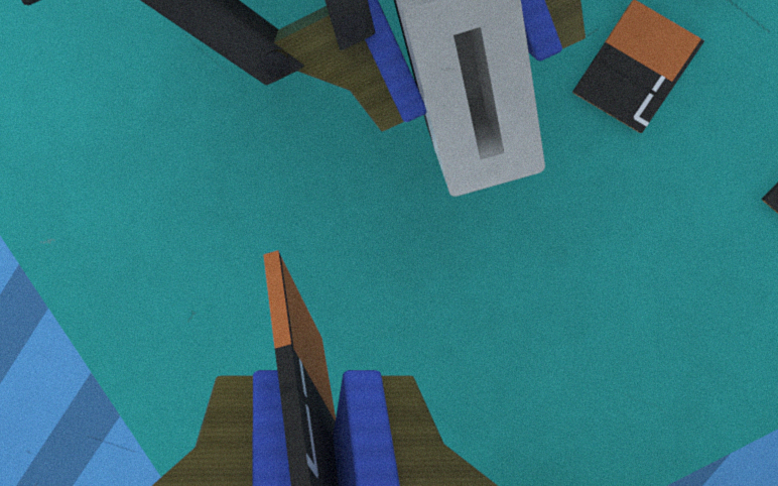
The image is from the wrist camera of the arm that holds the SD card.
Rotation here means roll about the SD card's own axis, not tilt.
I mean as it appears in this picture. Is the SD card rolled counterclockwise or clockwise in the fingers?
Counterclockwise
